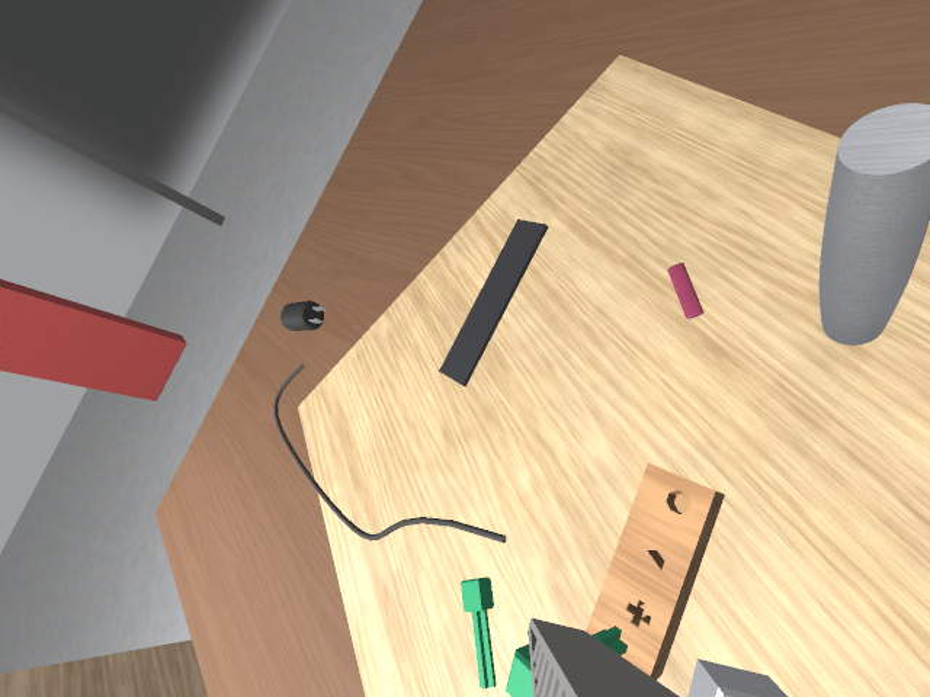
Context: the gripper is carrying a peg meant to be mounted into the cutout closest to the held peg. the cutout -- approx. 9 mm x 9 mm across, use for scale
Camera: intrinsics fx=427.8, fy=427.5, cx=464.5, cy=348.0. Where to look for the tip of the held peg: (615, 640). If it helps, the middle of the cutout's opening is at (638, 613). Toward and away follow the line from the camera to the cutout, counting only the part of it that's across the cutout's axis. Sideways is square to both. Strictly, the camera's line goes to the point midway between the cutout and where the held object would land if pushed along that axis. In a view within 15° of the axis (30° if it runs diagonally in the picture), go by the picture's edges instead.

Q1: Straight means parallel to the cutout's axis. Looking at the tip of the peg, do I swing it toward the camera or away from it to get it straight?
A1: Away

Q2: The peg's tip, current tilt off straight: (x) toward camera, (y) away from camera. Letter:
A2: x
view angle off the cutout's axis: 19°
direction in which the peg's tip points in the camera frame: [0.74, 0.18, 0.65]
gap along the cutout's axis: 30.4 mm
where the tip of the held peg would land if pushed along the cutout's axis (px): (641, 625)
